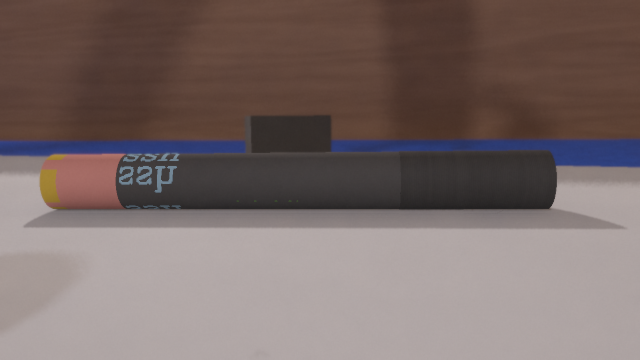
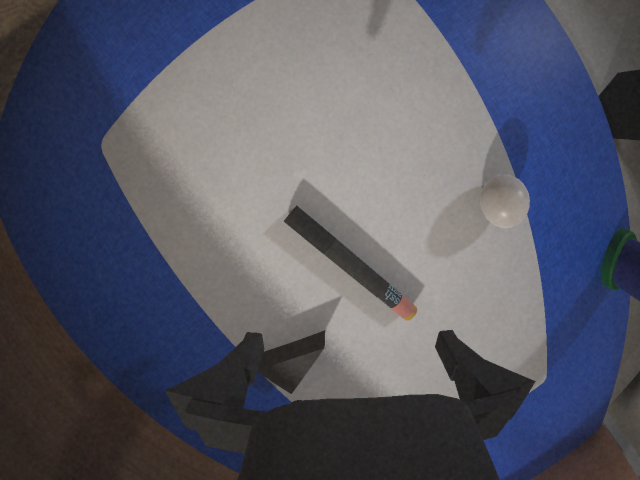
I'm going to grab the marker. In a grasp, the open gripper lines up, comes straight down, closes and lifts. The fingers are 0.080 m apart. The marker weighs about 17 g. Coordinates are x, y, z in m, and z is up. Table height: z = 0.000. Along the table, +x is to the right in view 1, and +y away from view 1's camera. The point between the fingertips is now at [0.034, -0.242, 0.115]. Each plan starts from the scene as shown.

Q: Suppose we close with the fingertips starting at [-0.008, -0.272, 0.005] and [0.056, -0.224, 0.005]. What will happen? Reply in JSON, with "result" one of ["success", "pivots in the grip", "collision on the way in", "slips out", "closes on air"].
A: {"result": "success"}

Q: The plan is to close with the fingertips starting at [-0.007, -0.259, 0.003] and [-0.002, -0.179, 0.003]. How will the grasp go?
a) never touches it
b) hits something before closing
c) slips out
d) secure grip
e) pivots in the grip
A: b

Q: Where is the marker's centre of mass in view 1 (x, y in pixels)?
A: [293, 180]
